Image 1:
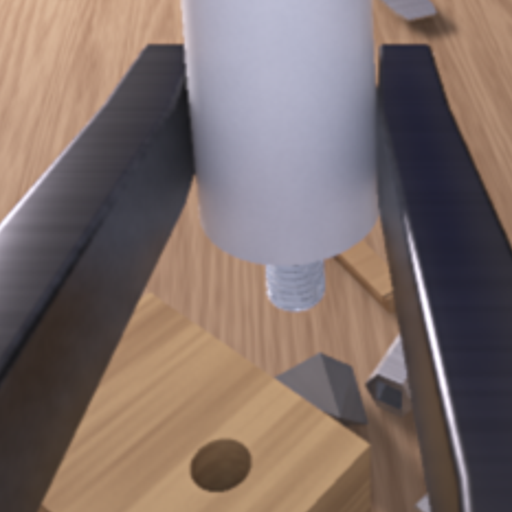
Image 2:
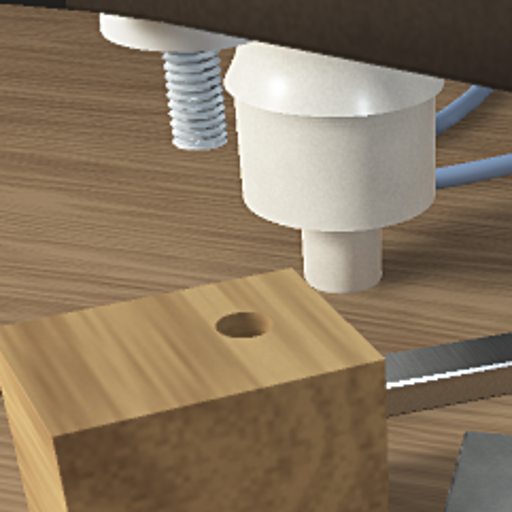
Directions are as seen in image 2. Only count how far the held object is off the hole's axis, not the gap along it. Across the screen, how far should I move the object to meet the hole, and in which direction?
4.5 mm to the right

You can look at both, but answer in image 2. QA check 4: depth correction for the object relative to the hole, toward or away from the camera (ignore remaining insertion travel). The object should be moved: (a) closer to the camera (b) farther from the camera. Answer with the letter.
a
